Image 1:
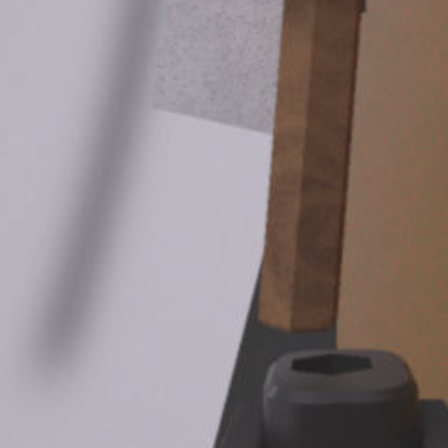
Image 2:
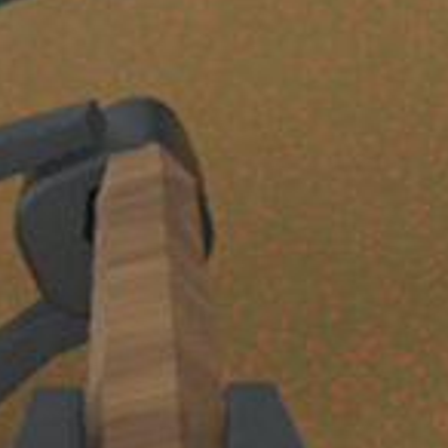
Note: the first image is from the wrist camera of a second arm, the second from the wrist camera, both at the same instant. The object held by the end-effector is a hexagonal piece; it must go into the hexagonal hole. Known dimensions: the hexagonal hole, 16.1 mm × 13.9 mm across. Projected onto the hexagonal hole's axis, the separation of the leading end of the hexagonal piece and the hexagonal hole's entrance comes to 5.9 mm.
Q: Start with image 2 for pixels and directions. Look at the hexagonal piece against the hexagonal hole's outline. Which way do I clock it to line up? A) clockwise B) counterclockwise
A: B
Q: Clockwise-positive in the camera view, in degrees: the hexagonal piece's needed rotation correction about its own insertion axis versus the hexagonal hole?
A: -9.4°
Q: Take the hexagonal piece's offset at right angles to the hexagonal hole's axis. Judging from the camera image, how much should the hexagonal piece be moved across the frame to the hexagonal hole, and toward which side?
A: 2.9 mm toward the left
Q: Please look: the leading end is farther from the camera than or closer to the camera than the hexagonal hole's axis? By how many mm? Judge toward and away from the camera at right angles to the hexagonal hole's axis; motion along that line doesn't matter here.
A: 7.5 mm closer
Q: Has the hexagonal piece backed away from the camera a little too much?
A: No
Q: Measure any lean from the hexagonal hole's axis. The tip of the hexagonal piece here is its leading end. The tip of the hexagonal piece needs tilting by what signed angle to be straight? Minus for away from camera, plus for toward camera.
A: -7.4°
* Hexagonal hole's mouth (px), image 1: (331, 363)
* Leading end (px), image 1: (298, 324)
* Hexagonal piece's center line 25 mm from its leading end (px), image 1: (308, 188)
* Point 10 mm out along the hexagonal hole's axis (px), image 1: (329, 305)
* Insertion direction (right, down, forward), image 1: [0.04, 1.00, -0.07]
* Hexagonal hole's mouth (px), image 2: (127, 219)
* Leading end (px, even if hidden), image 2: (145, 185)
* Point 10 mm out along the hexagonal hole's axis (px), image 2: (127, 242)
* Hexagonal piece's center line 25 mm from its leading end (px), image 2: (148, 270)
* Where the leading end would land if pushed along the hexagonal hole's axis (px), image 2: (144, 173)
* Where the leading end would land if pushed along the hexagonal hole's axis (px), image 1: (299, 357)
